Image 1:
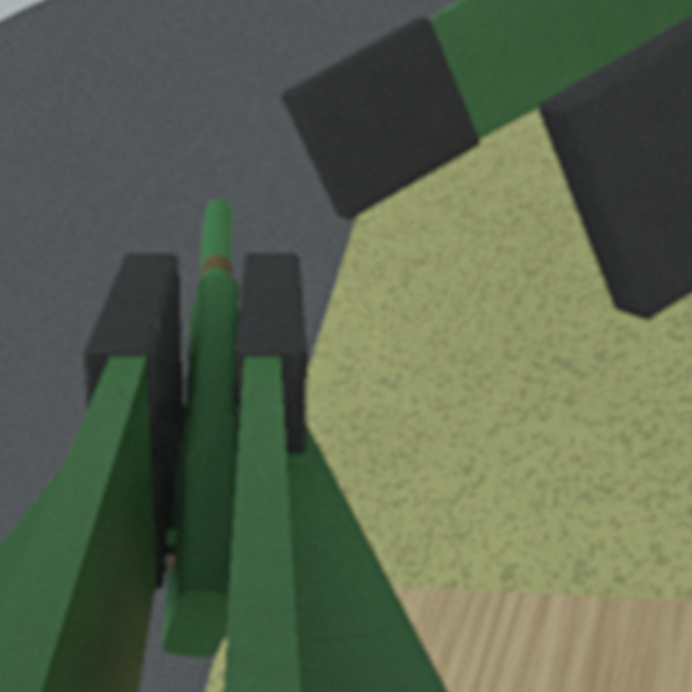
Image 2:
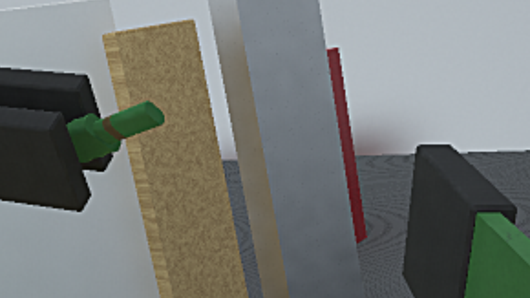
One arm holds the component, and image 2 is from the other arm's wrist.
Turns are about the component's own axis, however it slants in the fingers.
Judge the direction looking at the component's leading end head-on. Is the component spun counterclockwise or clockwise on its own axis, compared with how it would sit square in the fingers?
Counterclockwise

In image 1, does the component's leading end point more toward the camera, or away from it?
Away

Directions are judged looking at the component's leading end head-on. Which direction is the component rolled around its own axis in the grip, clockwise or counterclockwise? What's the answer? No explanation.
Counterclockwise

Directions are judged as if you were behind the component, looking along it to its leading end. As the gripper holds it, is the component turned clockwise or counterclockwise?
Clockwise

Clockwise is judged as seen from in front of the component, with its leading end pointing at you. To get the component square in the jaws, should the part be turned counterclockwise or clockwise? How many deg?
Clockwise, 13 degrees
